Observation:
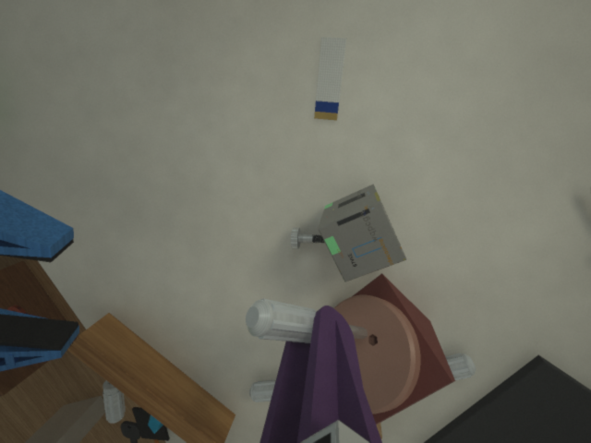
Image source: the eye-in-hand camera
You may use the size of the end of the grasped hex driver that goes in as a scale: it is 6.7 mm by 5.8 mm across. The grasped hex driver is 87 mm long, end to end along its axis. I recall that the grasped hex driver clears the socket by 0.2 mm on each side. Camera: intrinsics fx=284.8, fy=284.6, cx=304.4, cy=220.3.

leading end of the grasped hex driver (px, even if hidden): (363, 333)
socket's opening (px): (372, 340)
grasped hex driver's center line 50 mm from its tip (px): (311, 325)
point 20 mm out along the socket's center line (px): (356, 338)
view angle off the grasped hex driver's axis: 30°
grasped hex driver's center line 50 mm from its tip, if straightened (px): (311, 325)
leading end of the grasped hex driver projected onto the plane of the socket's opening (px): (371, 334)
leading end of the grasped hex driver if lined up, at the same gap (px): (364, 339)

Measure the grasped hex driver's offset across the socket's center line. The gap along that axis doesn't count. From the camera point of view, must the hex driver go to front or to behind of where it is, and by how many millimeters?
To front, 1.2 mm

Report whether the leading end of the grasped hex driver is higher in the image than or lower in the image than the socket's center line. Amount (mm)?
higher, 3.1 mm

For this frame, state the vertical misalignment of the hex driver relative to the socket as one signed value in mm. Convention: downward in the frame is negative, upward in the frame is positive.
+3.1 mm

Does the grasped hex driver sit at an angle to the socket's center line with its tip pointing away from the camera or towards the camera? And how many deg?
0°

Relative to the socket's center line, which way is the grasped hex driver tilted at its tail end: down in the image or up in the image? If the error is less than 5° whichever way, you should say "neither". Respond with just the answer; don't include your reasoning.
neither
